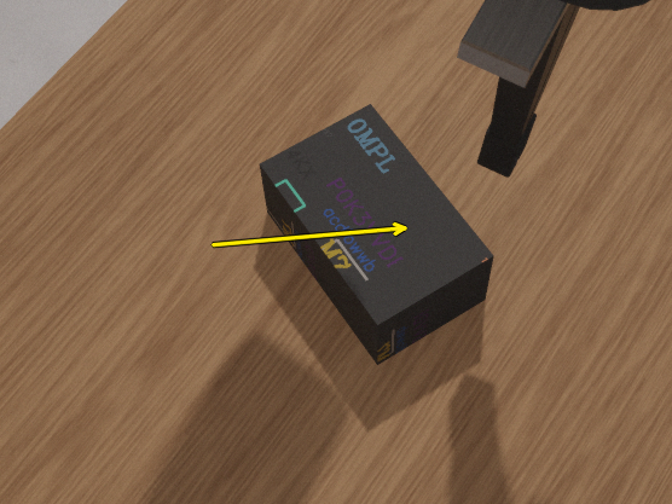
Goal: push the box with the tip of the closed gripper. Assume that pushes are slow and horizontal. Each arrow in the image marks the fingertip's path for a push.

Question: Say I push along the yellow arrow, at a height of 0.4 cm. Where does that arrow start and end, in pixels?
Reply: From (213, 244) to (404, 228)

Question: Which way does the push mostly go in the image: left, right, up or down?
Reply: right

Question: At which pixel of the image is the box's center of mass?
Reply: (373, 232)

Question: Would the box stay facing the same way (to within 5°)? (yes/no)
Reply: no
